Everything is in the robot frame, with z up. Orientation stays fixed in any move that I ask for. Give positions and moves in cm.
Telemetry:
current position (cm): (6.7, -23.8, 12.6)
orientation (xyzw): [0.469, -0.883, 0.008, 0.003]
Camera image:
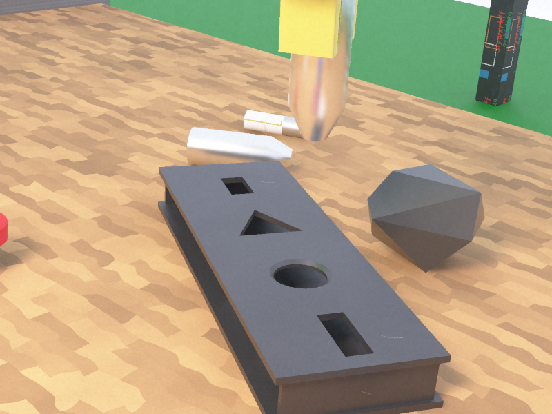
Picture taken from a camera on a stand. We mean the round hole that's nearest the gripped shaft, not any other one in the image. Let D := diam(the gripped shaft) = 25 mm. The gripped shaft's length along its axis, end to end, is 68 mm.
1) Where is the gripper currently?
(6.7, -23.8, 12.6)
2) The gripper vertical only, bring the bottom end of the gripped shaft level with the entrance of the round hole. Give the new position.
(6.7, -23.8, 5.8)
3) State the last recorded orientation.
[0.469, -0.883, 0.008, 0.003]
